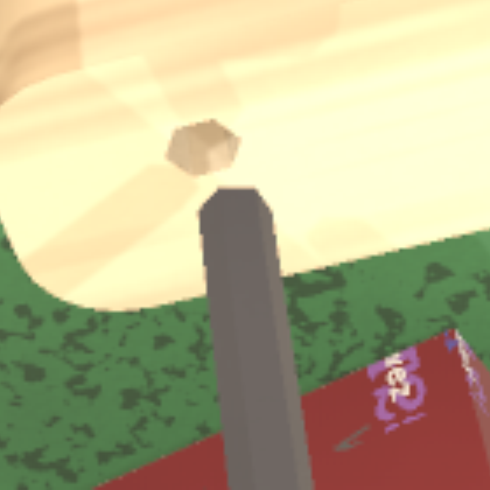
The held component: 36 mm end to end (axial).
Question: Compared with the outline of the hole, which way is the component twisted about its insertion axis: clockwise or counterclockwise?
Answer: It's twisted clockwise.
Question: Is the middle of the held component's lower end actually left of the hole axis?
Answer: no
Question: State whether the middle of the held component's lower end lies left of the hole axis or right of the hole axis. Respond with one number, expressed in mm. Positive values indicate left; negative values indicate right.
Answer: -1.2
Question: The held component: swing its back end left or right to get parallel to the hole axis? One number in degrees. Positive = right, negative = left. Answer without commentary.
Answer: 1
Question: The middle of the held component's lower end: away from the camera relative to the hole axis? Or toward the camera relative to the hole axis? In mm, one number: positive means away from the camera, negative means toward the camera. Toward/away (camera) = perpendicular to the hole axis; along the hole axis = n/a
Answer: -0.2
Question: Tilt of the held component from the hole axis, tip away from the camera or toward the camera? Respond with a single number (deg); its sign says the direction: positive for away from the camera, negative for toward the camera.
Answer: -1
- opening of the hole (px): [203, 148]
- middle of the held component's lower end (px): [234, 207]
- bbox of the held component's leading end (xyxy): [199, 184, 269, 230]
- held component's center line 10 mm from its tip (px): [255, 369]
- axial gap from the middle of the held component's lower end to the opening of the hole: 4.5 mm
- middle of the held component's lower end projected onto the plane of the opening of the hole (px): [224, 143]
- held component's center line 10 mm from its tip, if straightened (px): [258, 365]
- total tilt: 2 degrees
